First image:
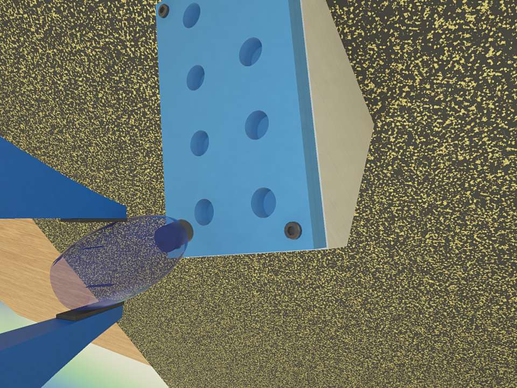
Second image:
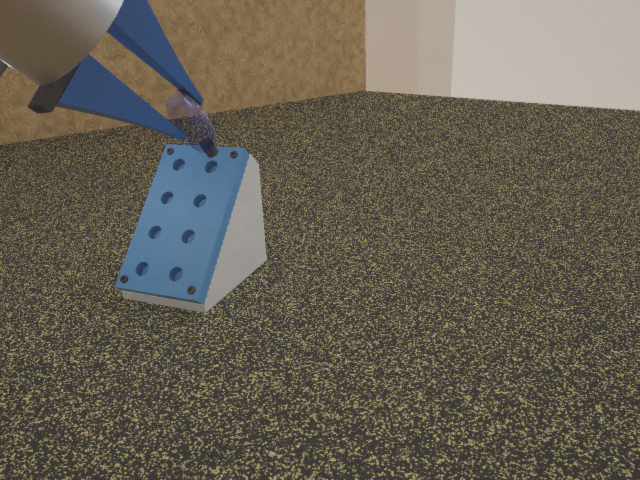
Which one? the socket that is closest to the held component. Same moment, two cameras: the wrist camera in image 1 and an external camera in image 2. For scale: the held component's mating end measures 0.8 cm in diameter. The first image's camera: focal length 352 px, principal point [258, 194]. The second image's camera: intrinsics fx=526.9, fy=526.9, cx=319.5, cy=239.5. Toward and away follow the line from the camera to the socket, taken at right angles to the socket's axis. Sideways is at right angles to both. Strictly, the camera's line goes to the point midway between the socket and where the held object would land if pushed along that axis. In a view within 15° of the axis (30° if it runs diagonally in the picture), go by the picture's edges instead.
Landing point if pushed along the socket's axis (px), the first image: [198, 230]
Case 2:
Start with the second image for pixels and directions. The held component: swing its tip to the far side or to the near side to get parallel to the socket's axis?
Far side
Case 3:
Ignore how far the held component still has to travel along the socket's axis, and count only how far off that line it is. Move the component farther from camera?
No
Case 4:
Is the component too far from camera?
Yes
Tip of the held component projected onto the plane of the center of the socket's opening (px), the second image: [218, 158]
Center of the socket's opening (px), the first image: [203, 212]
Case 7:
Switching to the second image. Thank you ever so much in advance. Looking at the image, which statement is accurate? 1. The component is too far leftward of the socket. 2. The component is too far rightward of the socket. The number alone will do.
2
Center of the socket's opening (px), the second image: [211, 166]
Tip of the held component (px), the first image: [183, 230]
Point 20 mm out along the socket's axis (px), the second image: [195, 150]
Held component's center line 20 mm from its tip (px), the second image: [196, 129]
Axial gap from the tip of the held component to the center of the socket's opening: 6.5 mm
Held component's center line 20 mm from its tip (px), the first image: [140, 250]
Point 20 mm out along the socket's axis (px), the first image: [155, 211]
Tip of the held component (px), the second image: [213, 153]
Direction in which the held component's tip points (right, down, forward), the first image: [0.40, -0.18, 0.90]
